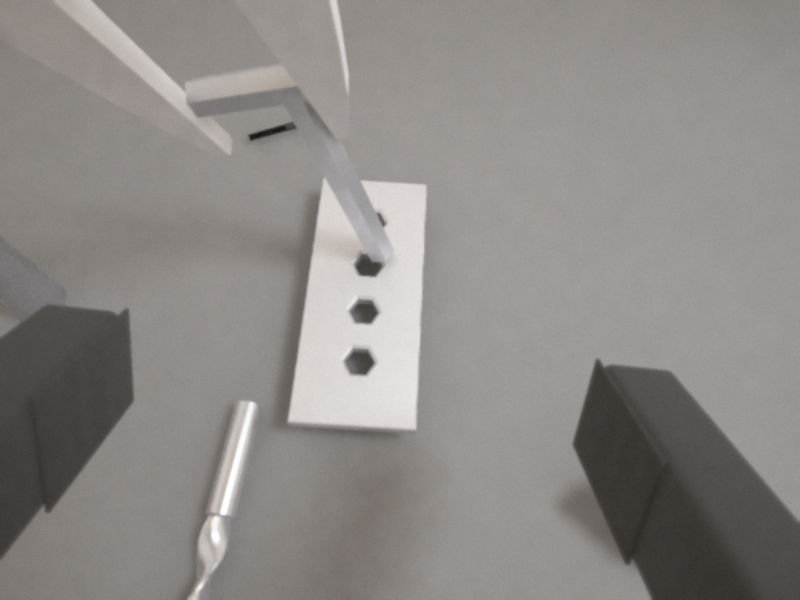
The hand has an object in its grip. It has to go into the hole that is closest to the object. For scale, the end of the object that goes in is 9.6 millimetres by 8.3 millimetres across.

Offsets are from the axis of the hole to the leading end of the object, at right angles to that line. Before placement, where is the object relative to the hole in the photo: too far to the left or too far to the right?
It's too far to the right.

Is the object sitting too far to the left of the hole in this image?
No

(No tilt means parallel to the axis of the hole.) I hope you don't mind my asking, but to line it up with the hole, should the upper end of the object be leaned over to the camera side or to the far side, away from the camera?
Camera side

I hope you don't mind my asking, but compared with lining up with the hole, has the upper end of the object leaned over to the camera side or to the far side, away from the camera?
Far side

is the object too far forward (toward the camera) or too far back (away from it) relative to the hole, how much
too far back, 4 mm

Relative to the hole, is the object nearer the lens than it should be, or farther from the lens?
Farther

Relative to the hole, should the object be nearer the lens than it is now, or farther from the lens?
Nearer

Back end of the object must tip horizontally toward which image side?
Right

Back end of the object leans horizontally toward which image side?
Left
